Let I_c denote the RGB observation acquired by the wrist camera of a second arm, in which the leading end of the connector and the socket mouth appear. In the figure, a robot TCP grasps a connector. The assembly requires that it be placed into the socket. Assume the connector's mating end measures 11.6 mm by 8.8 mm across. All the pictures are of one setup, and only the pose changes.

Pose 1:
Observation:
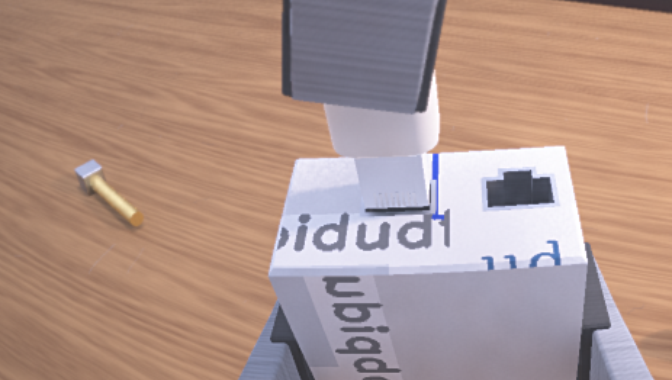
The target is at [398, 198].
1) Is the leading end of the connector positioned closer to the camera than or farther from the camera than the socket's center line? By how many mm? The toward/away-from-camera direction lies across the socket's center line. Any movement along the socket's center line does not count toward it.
0.0 mm
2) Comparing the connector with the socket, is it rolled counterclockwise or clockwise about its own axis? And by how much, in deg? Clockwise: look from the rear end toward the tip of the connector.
0°
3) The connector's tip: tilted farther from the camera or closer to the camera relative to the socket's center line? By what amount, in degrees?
0°

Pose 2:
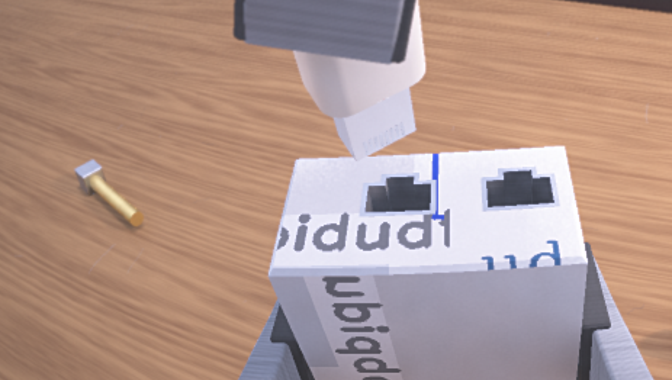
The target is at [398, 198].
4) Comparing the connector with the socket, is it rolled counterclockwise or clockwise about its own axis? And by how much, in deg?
counterclockwise, 32°
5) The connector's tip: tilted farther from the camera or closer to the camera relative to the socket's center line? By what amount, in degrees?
farther, 13°

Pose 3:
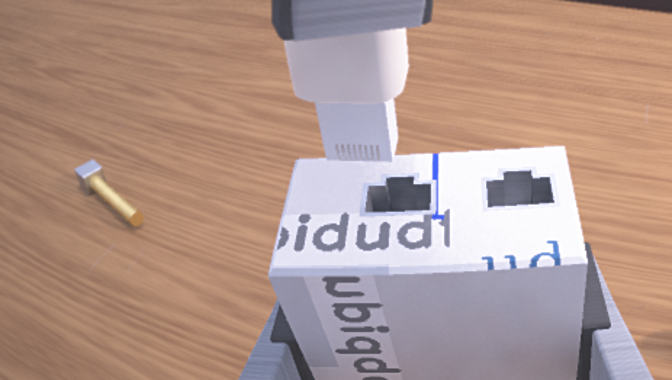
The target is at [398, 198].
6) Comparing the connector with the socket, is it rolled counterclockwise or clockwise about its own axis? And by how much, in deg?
clockwise, 4°
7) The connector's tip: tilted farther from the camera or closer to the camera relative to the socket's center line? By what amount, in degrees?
farther, 1°

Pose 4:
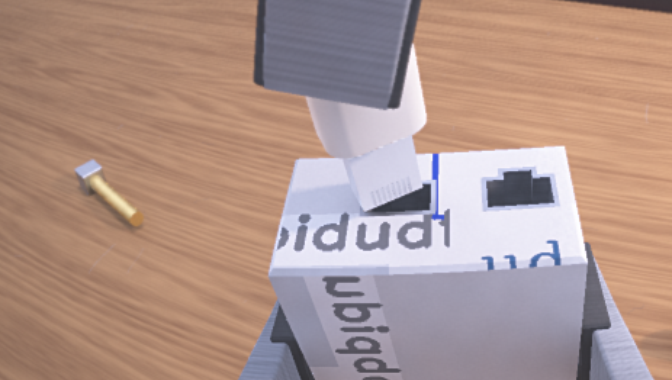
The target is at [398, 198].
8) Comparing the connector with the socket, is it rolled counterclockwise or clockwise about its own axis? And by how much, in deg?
counterclockwise, 26°

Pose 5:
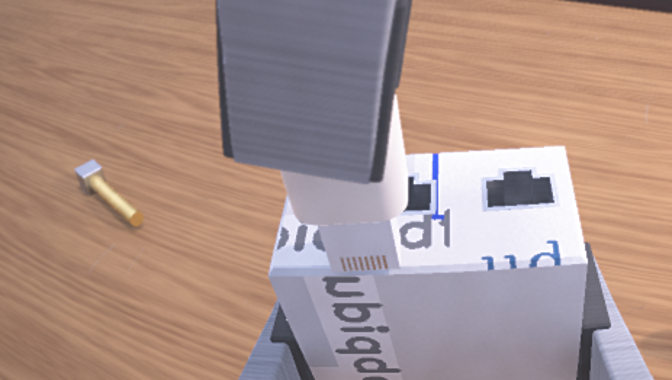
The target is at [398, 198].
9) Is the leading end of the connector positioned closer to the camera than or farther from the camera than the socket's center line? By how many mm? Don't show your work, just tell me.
closer, 12.8 mm
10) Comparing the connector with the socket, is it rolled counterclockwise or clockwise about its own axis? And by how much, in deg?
counterclockwise, 2°
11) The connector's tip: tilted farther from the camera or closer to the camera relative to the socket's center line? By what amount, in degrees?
0°
